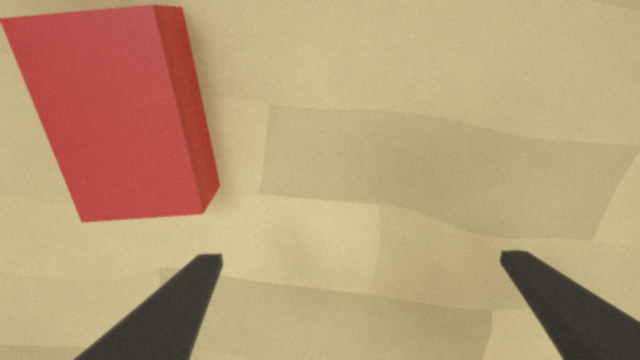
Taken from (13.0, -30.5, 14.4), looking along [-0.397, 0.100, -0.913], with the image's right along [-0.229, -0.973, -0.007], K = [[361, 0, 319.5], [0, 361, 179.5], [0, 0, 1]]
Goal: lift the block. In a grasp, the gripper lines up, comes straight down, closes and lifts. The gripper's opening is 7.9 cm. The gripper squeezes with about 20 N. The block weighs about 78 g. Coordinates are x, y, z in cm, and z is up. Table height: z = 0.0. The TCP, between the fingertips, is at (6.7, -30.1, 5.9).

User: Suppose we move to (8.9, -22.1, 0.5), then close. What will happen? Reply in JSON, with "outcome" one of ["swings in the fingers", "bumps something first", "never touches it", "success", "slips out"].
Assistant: {"outcome": "success"}
